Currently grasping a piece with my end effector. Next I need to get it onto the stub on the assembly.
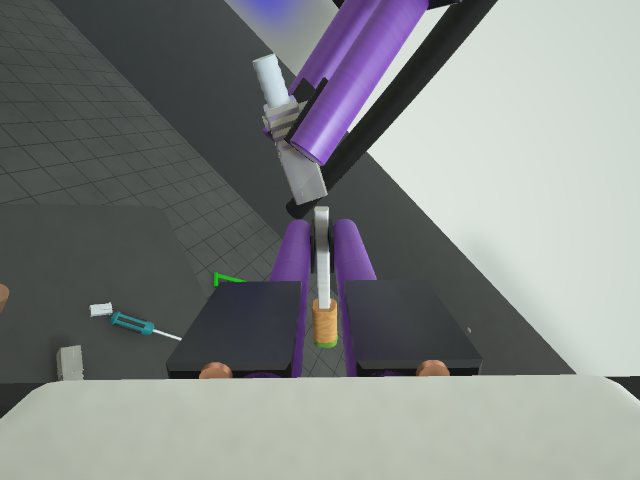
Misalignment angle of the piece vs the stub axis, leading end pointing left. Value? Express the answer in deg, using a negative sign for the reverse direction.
-15
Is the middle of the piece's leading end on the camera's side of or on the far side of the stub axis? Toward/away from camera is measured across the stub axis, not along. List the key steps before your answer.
Leading end at (310, 193), stub at (321, 208)
Gap along the axis ≈ 6.0 mm
Pushed straight on, it lands at (310, 205)
Its miss has a component of 3.5 px away from the camera
Scale that way ≈ 0.76 px/mm
Offset = 3.5 / 0.76 = 4.6 mm
So: far side
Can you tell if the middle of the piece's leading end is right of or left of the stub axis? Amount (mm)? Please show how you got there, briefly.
Leading end at (310, 193), stub at (321, 208)
Gap along the axis ≈ 6.0 mm
Pushed straight on, it lands at (310, 205)
Its miss has a component of 10.4 px left
Scale that way ≈ 2.11 px/mm
Offset = 10.4 / 2.11 = 4.9 mm
So: 4.9 mm left
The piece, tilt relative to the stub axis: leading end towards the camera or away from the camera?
away
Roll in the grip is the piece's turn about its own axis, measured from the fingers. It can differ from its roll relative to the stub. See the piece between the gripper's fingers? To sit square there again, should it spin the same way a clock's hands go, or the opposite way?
It should spin the opposite way to a clock's hands, by 20°.
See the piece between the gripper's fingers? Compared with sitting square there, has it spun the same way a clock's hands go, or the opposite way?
It has spun the same way as a clock's hands, by 20°.
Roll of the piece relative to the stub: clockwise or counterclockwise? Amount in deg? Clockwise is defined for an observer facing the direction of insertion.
14° counterclockwise
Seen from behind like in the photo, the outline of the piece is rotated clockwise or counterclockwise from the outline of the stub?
counterclockwise
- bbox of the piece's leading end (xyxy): [293, 182, 328, 206]
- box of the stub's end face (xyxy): [313, 206, 328, 211]
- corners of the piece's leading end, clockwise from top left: (293, 192), (322, 182), (328, 195), (296, 206)
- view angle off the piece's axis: 64°
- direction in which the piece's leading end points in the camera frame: [0.28, 0.78, 0.56]
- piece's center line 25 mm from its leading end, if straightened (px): (307, 138)
